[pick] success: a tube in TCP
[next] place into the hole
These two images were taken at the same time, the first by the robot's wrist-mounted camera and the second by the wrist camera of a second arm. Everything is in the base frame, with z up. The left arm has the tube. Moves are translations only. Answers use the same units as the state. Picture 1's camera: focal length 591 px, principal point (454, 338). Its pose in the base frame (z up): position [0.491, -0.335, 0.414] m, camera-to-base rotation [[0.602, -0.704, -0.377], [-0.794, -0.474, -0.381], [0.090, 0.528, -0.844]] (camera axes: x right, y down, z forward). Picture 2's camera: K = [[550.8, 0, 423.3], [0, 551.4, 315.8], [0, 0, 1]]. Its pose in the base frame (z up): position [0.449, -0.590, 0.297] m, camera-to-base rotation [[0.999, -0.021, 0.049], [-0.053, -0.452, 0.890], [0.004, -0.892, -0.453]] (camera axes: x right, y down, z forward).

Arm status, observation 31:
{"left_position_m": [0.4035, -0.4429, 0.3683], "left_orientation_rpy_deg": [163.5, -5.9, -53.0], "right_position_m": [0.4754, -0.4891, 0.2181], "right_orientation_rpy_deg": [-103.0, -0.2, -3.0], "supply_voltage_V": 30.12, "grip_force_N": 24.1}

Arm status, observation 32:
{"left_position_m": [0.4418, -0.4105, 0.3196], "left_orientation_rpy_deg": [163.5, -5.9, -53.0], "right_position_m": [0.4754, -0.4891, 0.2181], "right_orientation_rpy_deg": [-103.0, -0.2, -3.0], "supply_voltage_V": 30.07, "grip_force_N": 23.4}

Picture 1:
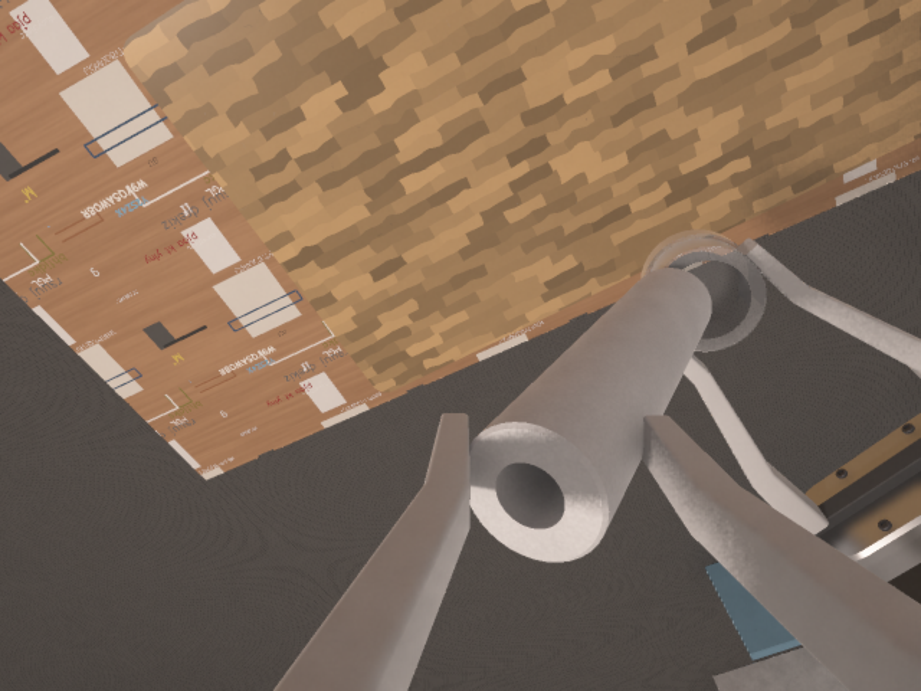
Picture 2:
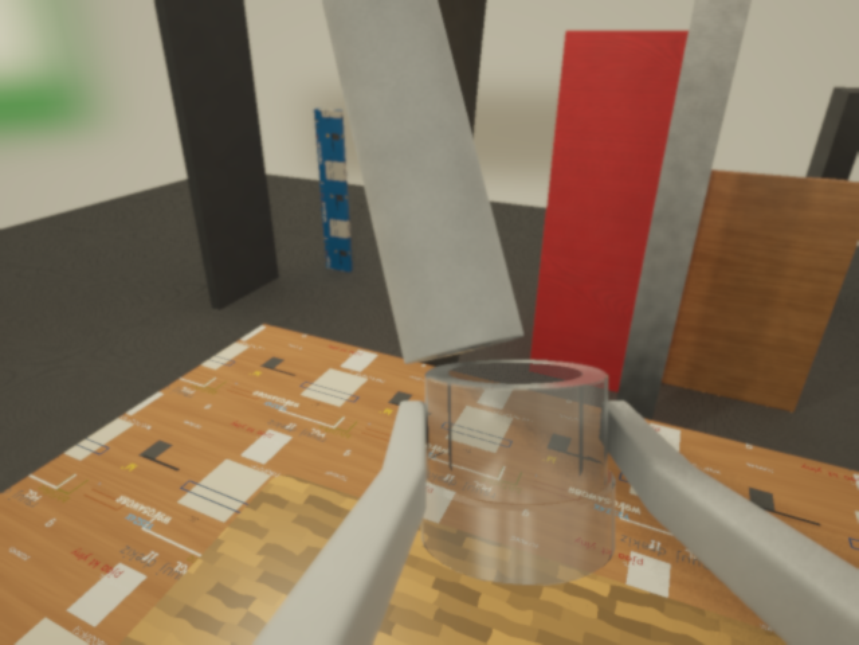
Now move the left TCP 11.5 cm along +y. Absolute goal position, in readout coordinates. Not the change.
[0.4418, -0.2955, 0.3196]
